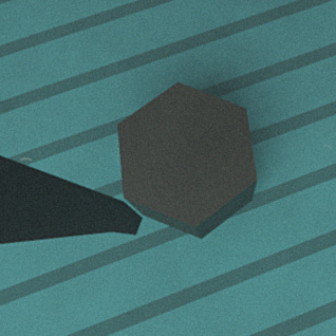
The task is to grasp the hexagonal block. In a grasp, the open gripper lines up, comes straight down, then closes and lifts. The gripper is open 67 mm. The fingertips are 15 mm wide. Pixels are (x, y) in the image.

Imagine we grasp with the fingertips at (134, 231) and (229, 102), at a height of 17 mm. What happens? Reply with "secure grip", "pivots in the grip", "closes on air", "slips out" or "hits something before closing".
secure grip
